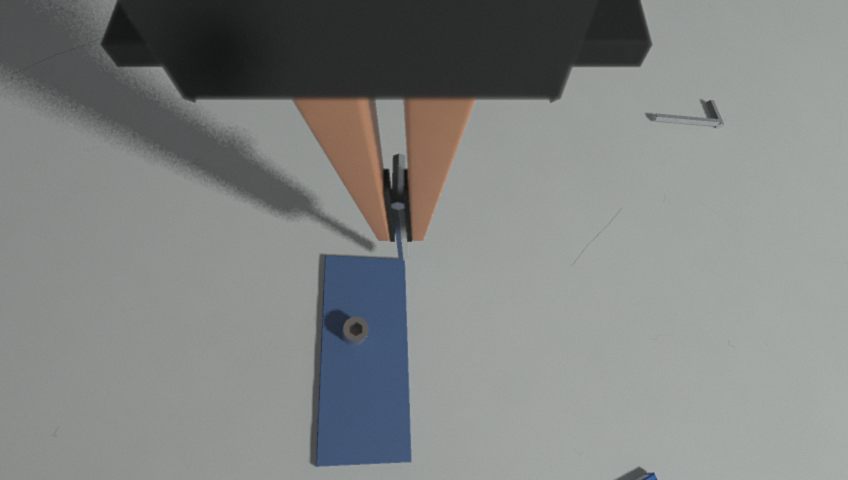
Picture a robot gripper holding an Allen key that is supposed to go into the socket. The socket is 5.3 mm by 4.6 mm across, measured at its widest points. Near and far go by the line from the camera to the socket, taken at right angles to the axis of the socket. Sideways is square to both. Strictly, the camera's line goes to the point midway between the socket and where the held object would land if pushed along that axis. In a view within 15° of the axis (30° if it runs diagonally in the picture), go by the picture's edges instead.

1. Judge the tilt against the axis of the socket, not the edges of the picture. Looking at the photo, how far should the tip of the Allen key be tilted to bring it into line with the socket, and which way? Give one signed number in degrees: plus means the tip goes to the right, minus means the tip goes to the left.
-12°
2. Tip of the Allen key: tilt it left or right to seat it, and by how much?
Left by 12°
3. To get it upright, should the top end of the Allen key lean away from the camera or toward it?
away
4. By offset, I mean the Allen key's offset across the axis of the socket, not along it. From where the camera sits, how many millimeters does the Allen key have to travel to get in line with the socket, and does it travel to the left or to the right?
4.6 mm, to the left
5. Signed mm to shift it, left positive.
4.6 mm
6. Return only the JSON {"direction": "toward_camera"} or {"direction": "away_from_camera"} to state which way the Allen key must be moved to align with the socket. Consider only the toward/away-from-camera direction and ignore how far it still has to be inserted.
{"direction": "toward_camera"}
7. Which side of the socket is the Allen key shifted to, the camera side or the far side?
The far side, 33.7 mm.
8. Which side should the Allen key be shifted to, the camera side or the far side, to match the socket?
The camera side, 33.7 mm.
